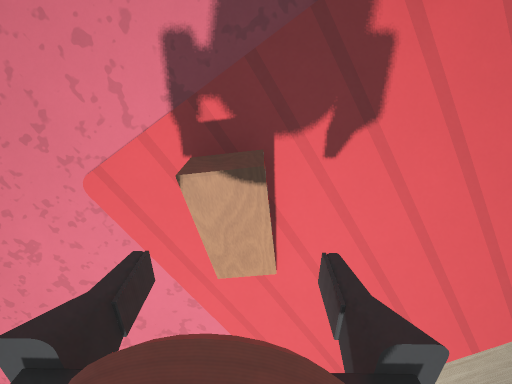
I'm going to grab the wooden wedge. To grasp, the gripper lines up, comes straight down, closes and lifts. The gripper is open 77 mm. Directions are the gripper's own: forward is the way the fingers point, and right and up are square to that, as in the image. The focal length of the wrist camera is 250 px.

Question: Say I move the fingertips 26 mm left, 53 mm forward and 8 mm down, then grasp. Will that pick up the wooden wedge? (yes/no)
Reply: no
